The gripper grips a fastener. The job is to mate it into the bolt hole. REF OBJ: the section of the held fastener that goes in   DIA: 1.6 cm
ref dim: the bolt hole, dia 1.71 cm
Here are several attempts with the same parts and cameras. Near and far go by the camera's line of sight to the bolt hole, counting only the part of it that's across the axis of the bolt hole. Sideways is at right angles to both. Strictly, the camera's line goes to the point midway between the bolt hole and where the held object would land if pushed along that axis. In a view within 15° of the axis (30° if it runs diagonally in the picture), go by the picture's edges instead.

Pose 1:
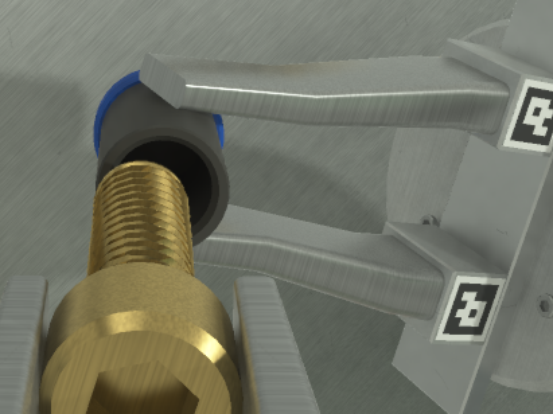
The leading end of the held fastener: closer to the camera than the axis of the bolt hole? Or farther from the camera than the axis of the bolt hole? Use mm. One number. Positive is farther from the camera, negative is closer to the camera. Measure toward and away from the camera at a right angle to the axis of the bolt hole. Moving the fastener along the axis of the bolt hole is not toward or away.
0.5
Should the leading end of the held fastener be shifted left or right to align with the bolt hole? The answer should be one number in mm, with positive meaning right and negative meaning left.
3.8
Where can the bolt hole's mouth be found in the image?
(162, 190)
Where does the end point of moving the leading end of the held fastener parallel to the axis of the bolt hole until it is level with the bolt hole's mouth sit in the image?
(140, 194)

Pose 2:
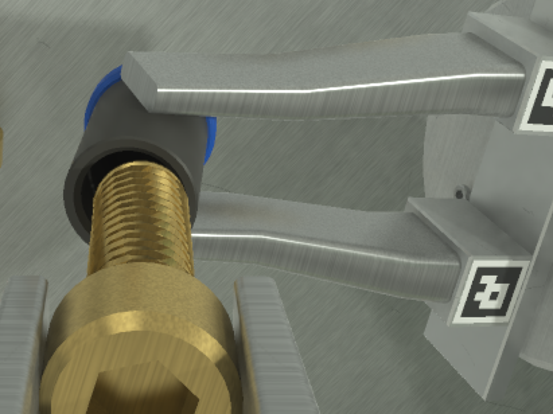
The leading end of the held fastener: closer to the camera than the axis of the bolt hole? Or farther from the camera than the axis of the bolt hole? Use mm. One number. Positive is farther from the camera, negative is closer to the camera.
-0.7
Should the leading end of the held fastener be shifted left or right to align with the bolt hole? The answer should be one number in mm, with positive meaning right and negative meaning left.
-1.8
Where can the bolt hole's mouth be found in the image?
(129, 200)
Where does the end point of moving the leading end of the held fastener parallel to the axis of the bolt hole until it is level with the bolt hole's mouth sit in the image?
(141, 199)

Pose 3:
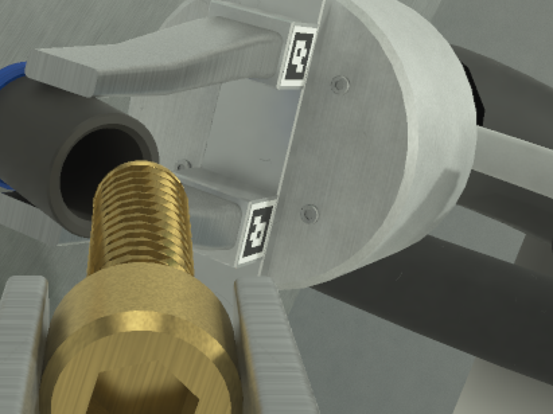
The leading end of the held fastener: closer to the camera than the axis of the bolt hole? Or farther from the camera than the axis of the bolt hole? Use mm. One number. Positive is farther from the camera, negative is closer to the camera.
-0.2
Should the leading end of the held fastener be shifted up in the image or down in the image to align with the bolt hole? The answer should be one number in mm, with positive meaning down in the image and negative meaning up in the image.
-0.4
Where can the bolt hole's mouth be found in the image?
(105, 176)
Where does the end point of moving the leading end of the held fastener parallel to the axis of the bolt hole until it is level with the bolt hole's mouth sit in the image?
(103, 177)

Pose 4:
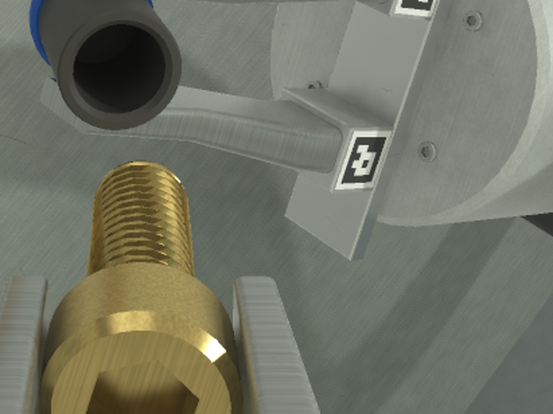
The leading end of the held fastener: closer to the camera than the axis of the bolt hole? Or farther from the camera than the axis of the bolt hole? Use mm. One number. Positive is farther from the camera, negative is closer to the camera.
14.9
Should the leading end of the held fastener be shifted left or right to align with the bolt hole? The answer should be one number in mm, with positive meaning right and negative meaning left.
6.9
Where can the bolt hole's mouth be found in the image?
(120, 71)
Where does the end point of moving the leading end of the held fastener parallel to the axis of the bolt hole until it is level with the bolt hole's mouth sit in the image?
(120, 155)

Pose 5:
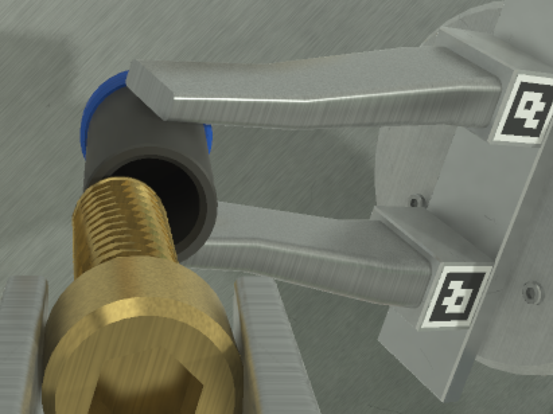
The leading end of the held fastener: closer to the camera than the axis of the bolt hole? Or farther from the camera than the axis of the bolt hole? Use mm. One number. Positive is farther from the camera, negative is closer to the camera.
1.4
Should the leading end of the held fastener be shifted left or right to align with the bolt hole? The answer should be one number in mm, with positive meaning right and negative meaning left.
5.2
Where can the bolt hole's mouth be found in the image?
(149, 208)
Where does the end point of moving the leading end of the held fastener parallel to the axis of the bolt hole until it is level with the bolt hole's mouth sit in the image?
(118, 216)

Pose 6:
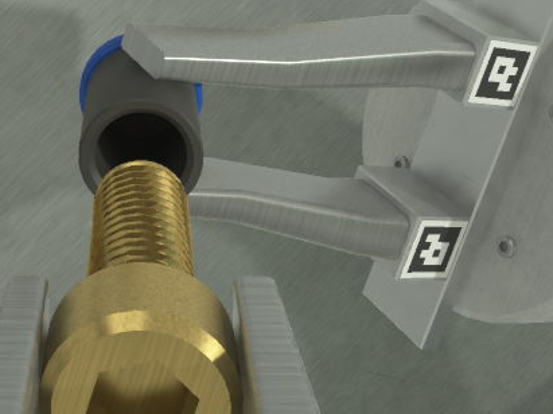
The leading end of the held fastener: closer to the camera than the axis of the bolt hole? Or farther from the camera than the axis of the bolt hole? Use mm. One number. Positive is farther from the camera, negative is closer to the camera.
0.0
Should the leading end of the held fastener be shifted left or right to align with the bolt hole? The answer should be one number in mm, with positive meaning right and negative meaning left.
0.0
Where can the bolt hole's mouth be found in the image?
(140, 158)
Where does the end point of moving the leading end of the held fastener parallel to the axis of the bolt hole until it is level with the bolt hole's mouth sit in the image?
(140, 158)

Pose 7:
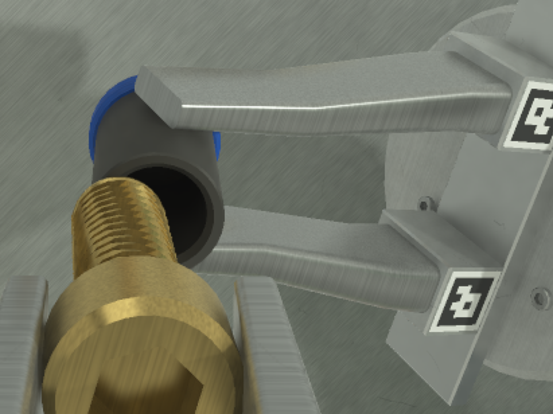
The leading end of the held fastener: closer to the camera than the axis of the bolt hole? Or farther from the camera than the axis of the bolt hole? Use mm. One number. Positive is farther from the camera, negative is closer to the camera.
0.1
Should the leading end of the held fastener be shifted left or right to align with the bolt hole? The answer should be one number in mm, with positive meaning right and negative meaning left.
6.5
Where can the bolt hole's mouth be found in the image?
(156, 216)
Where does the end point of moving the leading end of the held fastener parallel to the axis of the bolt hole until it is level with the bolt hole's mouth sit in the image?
(118, 216)

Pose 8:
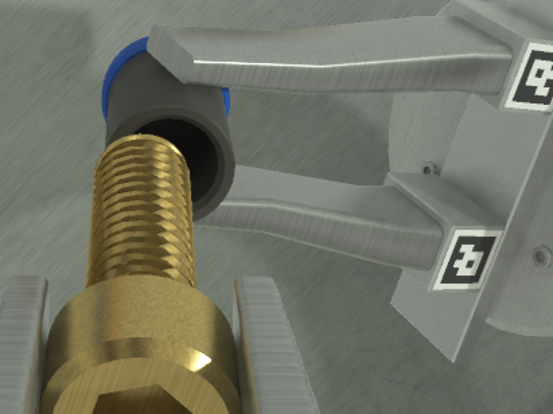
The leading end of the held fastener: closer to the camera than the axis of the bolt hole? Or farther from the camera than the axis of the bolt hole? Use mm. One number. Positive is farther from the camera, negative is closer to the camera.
-3.1
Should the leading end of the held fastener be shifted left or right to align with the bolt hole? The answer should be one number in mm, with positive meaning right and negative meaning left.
4.8
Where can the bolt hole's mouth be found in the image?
(169, 166)
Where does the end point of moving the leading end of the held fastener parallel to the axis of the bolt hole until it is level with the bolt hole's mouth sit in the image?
(141, 150)
